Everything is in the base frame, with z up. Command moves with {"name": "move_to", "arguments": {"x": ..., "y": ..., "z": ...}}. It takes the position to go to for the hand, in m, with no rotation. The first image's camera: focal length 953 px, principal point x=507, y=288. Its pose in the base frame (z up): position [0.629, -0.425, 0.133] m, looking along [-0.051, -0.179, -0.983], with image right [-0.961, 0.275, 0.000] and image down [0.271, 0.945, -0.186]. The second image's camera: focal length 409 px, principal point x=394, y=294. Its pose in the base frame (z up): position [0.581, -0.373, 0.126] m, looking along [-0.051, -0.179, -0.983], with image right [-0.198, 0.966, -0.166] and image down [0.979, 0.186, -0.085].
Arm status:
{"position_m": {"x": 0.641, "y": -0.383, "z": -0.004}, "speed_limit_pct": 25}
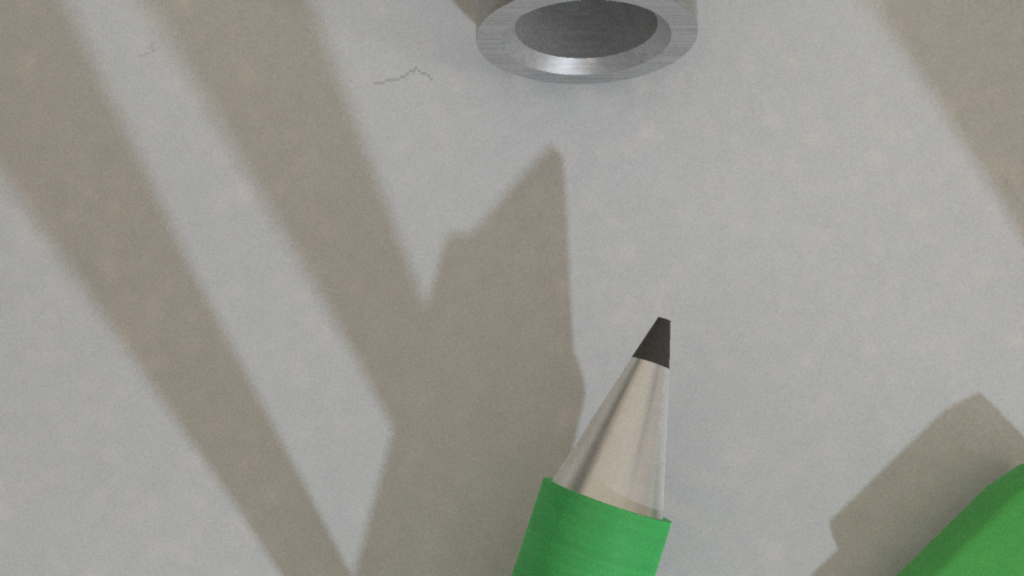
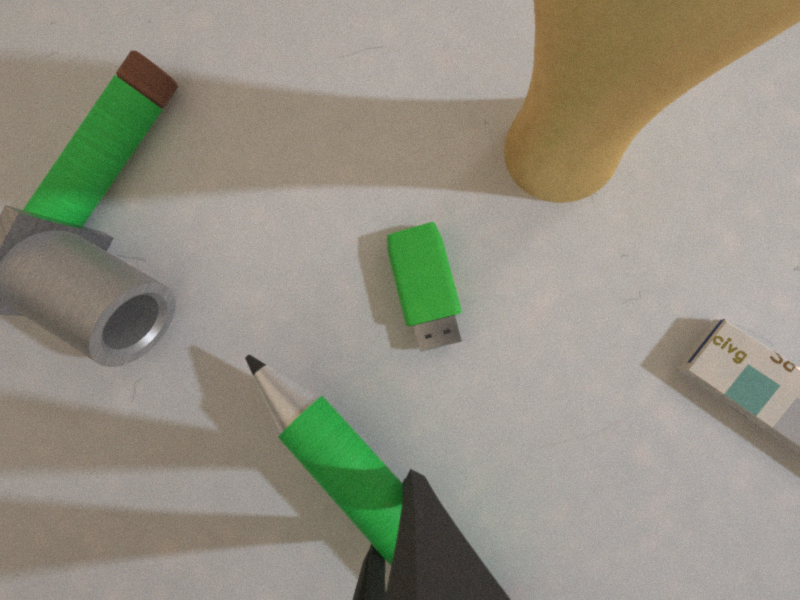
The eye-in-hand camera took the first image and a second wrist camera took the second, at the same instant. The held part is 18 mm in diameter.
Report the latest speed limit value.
25%
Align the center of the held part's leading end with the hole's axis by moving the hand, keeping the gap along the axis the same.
{"name": "move_to", "arguments": {"x": 0.651, "y": -0.386, "z": -0.005}}
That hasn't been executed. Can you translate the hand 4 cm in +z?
{"name": "move_to", "arguments": {"x": 0.641, "y": -0.383, "z": 0.036}}
